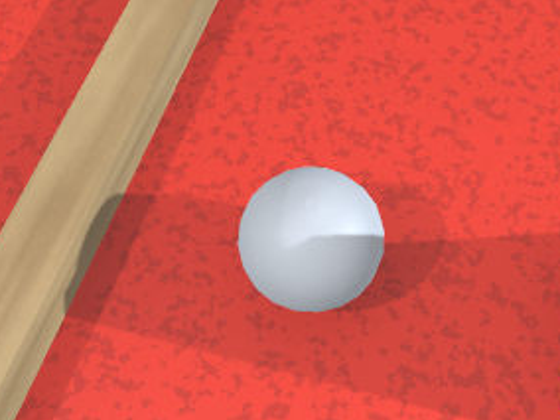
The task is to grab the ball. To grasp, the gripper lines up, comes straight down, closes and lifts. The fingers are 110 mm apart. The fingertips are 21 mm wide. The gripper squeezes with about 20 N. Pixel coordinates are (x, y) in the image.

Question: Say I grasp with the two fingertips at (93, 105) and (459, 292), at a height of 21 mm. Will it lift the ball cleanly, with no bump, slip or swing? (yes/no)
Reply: yes
